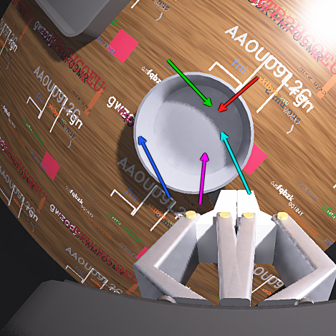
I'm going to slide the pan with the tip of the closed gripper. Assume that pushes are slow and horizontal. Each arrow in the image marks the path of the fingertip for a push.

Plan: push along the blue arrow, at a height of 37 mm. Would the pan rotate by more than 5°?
Yes.
